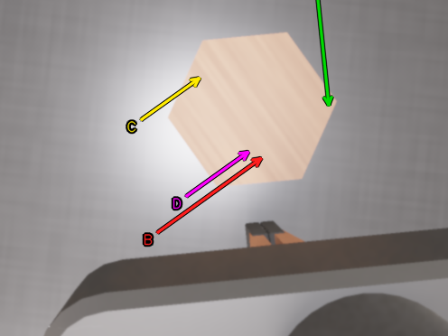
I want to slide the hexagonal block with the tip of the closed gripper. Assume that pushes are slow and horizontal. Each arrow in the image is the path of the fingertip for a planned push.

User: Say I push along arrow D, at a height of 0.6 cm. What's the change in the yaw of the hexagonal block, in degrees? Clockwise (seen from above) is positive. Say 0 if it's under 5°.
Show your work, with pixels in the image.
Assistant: The push goes from (186, 196) to (247, 152).
In the image, it goes mostly right.
The center of mass is at (250, 110).
The push's line passes below the center of mass.
Pushing right, below the center of mass, turns it counterclockwise.
Answer: -19
